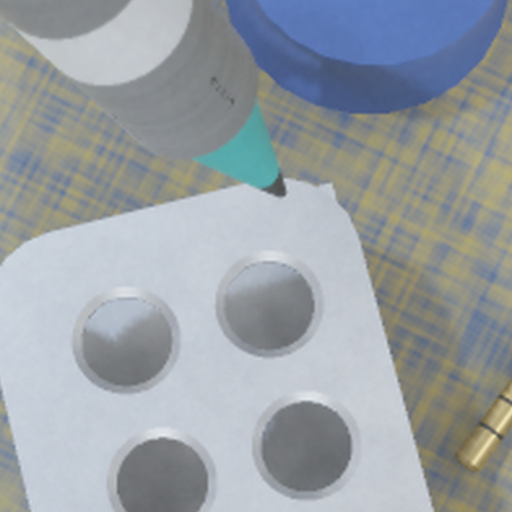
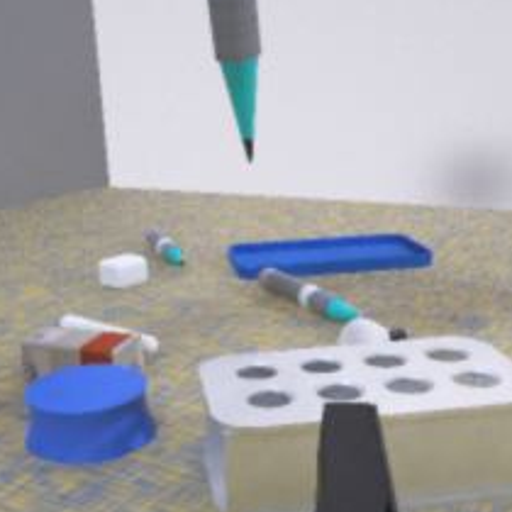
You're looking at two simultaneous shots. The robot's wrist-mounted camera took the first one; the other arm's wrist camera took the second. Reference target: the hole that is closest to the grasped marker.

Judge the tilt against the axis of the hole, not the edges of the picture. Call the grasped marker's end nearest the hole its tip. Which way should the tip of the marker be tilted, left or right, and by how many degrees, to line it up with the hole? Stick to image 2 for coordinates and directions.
Left, 5 degrees

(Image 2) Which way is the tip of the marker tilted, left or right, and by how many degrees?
Right, 5 degrees

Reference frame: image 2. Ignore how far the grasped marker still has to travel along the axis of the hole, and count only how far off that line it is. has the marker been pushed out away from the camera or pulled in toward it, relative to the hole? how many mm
pushed out away from the camera, 1 mm

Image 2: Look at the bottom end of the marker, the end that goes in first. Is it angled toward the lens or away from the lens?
away

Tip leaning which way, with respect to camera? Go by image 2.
Away from the camera.
